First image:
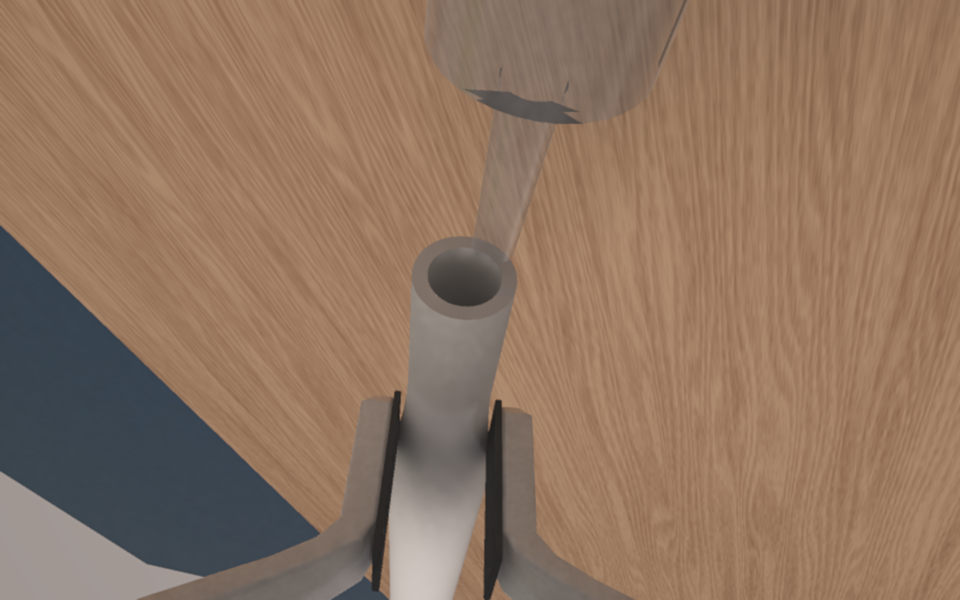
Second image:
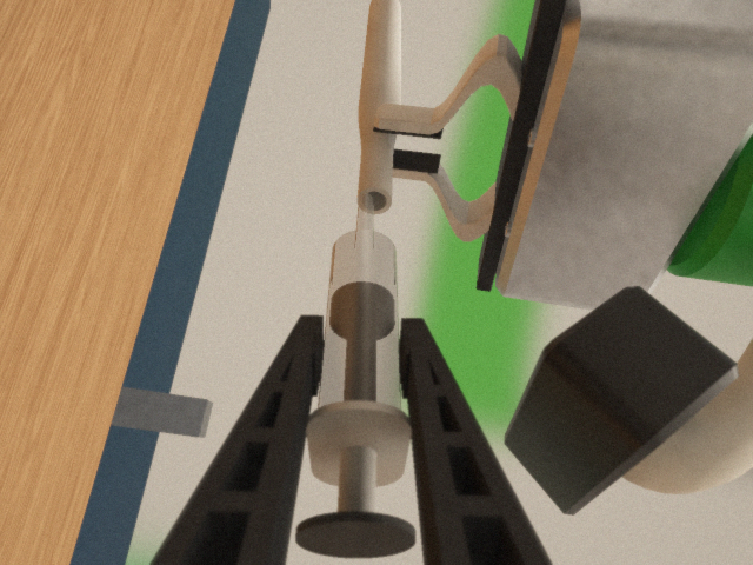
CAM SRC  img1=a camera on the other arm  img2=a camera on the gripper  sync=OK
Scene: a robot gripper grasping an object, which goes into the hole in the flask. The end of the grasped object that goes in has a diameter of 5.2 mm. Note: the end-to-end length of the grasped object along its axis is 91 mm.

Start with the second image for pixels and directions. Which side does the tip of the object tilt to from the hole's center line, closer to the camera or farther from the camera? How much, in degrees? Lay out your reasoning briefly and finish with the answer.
If it were straight, the object would be seen about 40° from end-on
It's seen about 38° from end-on
Its tail end leans 40 - 38 = 2° closer to the camera, so its tip points farther from the camera
Final answer: farther, 2°

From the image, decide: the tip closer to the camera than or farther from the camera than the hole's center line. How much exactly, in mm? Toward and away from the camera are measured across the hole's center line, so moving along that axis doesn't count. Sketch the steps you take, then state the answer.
The second image: tip at (365, 198), hole at (374, 201)
The first image: tip at (493, 246), hole at (464, 276)
Let g be the gap along the axis, d the offset away from the second image's camera, and s the offset to the right in the second image
s ≈ -2.5 mm
In the second image it looks -0.5 mm out along the axis: 0.64 g + 0.77 d + 0.01 s = -0.5
In the first image it looks 2.4 mm across the axis (right is positive): -1.0 d - 0.01 s = 2.4
Solving: g = 2.1 mm, d = -2.4 mm
Final answer: closer, 2.4 mm

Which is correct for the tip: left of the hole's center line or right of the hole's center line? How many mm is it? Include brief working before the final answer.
Tip at (365, 198), hole at (374, 201)
Gap along the axis ≈ 2.1 mm
Pushed straight in, it lands at (366, 194)
Its miss has a component of 8.6 px left
Scale that way ≈ 3.43 px/mm
Offset = 8.6 / 3.43 = 2.5 mm
Final answer: left, 2.5 mm
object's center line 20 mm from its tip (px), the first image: (534, 75)
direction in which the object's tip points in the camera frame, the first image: [-0.12, 0.56, 0.82]
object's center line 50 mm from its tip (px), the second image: (361, 339)
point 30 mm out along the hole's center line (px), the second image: (370, 277)
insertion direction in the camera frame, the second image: [0.03, -0.75, 0.66]
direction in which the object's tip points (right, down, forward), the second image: [0.00, -0.73, 0.68]
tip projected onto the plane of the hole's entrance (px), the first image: (491, 259)

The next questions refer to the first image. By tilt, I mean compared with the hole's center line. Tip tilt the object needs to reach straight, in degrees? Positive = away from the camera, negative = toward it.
-2°

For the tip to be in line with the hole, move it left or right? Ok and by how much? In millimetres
left, 2.3 mm

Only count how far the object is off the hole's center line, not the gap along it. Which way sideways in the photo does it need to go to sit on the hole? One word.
left
